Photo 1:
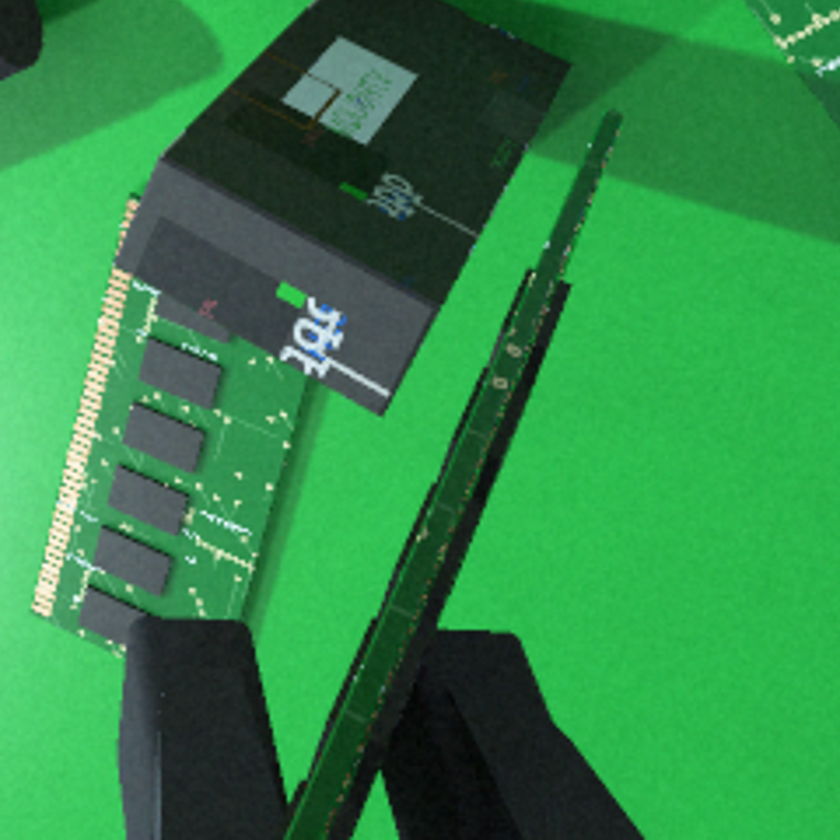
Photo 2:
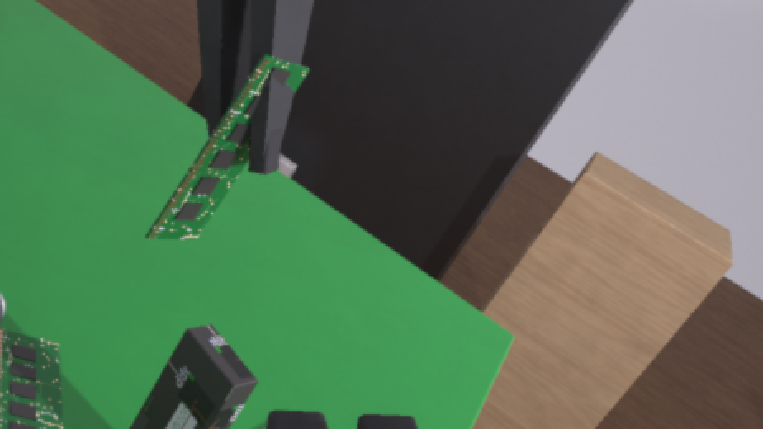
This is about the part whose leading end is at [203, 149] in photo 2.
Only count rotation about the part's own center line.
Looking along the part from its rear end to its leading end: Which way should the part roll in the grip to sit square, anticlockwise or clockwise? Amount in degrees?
28 degrees clockwise
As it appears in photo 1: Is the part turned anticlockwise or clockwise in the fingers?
Clockwise
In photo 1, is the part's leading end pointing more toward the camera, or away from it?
Toward
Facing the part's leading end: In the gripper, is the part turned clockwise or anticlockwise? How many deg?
28 degrees clockwise
